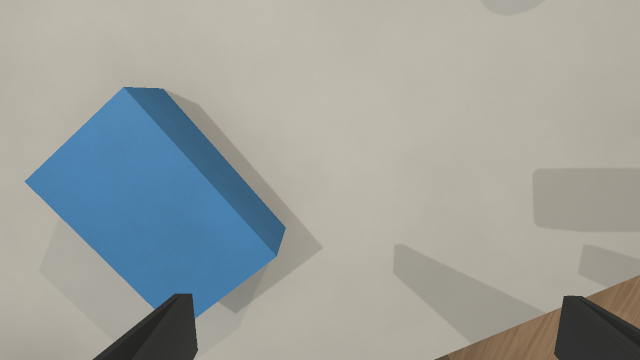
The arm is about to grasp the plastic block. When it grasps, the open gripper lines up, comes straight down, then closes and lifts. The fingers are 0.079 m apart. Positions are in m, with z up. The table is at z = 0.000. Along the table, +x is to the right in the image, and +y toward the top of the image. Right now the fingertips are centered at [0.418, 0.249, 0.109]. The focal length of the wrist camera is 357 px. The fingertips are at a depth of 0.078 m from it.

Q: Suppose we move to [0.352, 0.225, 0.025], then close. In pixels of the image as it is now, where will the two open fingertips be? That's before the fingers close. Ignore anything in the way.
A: [123, 254] and [291, 255]

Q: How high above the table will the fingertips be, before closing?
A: 0.025 m

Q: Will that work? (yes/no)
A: no

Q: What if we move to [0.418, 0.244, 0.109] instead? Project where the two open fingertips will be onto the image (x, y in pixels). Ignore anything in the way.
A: [197, 341] and [554, 345]
